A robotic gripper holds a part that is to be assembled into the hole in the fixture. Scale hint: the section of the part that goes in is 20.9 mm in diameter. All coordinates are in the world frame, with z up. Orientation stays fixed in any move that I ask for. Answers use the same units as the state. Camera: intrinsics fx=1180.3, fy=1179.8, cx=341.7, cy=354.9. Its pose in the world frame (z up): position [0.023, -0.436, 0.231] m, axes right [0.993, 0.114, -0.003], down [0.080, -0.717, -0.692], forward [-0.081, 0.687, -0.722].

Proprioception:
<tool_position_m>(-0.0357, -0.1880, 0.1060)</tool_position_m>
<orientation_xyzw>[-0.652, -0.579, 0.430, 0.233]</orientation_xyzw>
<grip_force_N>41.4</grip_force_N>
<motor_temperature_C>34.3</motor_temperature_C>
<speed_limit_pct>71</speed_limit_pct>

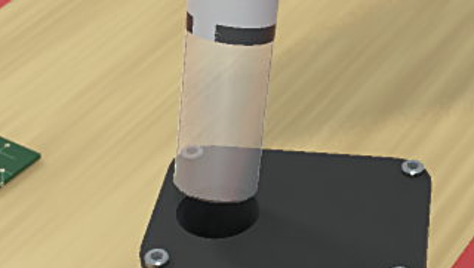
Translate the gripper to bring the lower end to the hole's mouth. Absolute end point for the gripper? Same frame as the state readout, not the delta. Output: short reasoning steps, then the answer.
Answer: Now at (-0.0357, -0.1880, 0.1060)
Move by (-0.0002, 0.0011, -0.0085)
x: -0.0357 - 0.0002 = -0.0359
y: -0.1880 + 0.0011 = -0.1869
z: 0.1060 - 0.0085 = 0.0975
Answer: (-0.0359, -0.1869, 0.0975)

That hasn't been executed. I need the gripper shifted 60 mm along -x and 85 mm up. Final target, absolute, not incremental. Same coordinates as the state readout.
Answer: (-0.0957, -0.1880, 0.1910)
